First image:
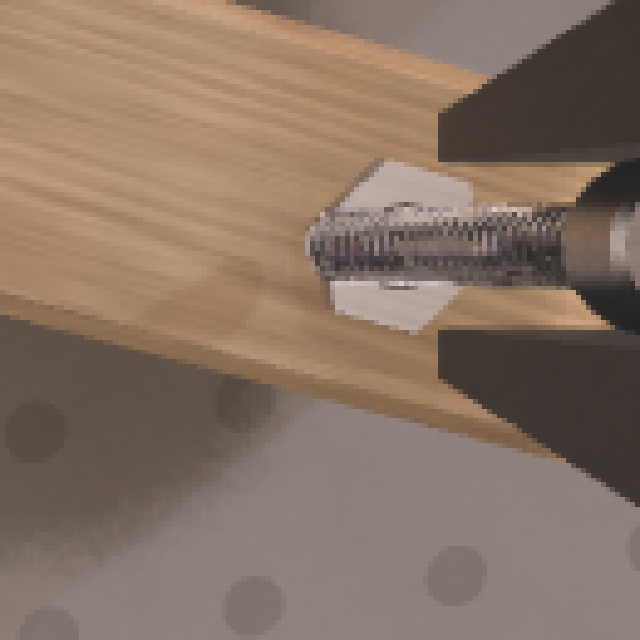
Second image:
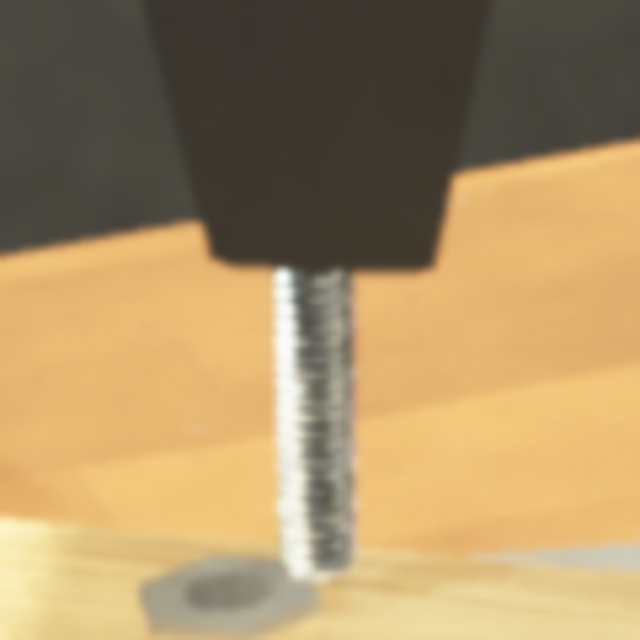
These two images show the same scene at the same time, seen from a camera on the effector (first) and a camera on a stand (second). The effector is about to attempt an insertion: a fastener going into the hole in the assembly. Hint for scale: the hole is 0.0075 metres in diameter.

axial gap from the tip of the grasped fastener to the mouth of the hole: 2.5 mm
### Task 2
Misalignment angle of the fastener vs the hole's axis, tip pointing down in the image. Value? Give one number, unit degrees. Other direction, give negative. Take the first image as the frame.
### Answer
8
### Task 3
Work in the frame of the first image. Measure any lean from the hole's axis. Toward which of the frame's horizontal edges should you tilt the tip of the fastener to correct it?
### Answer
Toward the top edge
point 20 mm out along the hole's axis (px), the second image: (206, 349)
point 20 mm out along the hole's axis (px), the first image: (570, 290)
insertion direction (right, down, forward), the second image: [0.10, 0.93, 0.35]
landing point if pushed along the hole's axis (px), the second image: (320, 591)
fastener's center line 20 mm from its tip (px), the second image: (315, 336)
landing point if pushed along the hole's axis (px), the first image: (320, 241)
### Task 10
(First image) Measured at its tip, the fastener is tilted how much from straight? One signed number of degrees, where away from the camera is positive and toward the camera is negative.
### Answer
+7°
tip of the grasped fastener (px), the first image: (338, 246)
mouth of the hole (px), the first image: (402, 247)
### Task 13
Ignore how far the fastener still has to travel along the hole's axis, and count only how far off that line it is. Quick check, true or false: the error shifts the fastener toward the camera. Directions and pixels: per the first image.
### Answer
True
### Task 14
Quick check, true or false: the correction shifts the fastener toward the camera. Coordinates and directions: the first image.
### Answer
False
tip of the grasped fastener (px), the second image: (317, 562)
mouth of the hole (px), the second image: (228, 591)
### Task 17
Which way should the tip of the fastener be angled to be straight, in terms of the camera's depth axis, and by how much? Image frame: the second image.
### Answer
Toward the camera, 10°
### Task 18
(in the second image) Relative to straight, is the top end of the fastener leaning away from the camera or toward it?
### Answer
It leans 10 degrees toward the camera.
